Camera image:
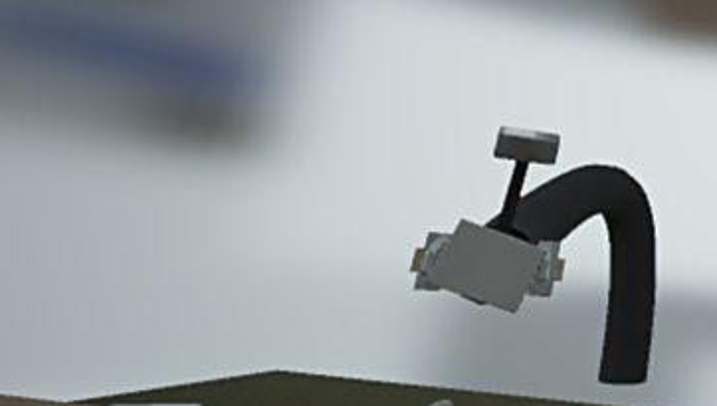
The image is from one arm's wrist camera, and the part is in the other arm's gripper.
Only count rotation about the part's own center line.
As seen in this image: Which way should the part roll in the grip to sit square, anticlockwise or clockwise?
Anticlockwise
